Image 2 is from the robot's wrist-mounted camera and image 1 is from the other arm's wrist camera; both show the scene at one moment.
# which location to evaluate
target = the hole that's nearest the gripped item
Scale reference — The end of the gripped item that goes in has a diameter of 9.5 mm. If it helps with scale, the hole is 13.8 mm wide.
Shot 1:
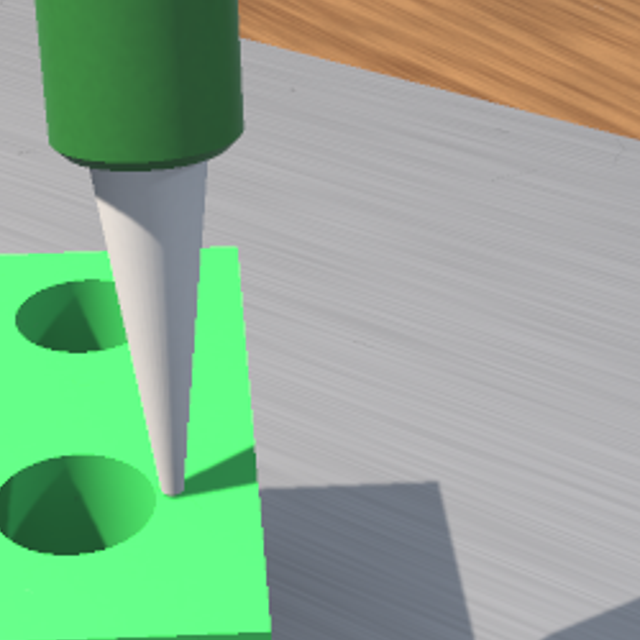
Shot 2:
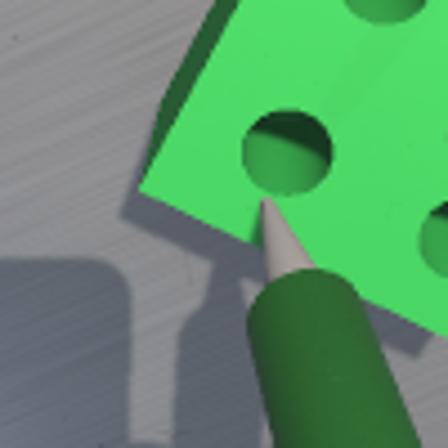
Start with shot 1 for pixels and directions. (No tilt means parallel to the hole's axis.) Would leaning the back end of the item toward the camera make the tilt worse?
No
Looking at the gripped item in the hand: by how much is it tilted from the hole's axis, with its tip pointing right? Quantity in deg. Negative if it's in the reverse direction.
1
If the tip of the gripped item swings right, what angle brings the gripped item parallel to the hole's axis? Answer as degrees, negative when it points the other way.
-1
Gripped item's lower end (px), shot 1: [172, 489]
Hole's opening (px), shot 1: [74, 503]
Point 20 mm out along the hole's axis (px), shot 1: [55, 297]
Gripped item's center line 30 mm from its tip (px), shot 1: [147, 144]
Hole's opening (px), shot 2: [287, 153]
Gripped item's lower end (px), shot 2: [266, 202]
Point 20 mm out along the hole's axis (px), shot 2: [289, 213]
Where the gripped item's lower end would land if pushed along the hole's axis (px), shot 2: [266, 201]
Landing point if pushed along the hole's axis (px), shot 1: [172, 492]
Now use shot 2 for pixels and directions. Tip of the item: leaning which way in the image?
Left
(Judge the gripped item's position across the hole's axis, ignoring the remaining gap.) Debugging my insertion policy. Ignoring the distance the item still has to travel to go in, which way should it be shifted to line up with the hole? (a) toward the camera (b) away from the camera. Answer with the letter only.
a
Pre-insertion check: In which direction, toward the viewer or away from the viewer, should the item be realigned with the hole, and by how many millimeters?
Toward the viewer, 8 mm
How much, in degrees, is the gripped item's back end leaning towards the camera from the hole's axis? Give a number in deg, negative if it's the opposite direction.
-3
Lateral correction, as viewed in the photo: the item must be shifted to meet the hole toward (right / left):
Right
